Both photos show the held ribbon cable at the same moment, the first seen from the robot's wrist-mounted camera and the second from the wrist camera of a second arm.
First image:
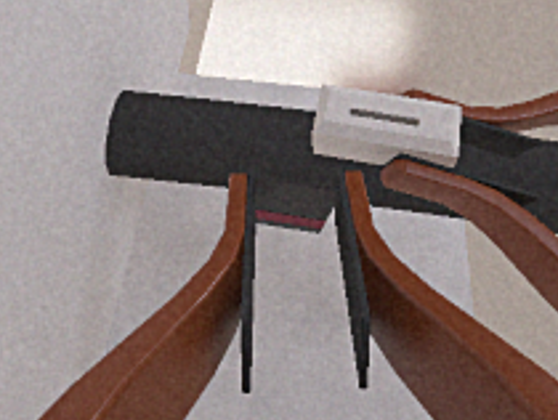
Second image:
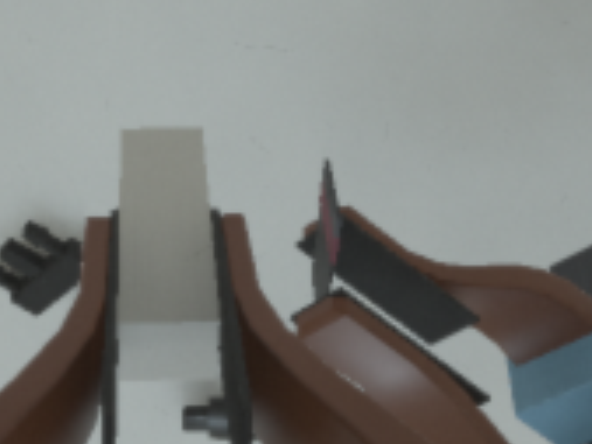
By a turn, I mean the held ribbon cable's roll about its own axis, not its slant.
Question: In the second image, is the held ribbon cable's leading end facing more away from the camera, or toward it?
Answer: toward
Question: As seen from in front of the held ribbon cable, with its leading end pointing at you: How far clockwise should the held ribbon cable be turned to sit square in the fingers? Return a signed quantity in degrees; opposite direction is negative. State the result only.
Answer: 9
